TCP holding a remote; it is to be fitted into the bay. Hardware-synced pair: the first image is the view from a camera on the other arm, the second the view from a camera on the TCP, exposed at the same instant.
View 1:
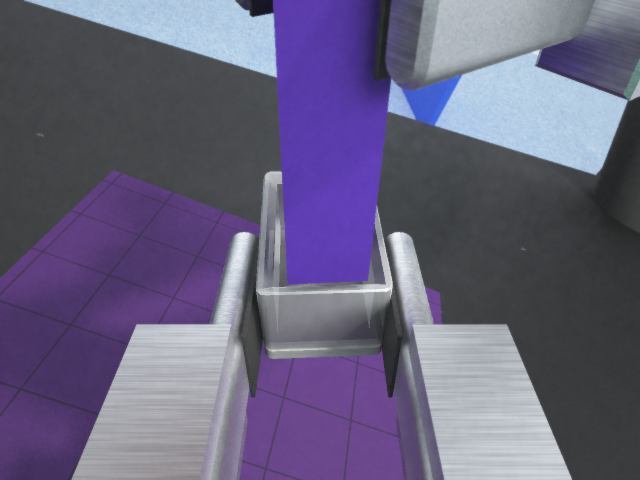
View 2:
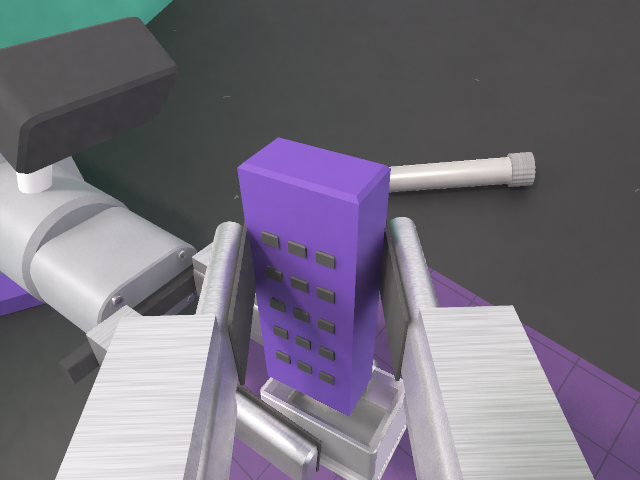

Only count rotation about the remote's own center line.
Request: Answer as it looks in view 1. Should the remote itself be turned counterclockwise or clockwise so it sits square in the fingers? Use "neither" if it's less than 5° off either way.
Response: Counterclockwise
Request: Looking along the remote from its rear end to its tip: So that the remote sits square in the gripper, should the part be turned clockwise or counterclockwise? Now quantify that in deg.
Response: 31° counterclockwise
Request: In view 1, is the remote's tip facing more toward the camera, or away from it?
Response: Away
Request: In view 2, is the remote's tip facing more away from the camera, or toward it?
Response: Away
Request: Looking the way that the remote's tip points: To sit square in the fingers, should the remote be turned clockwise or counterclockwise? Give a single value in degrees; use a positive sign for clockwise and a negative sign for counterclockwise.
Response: -31
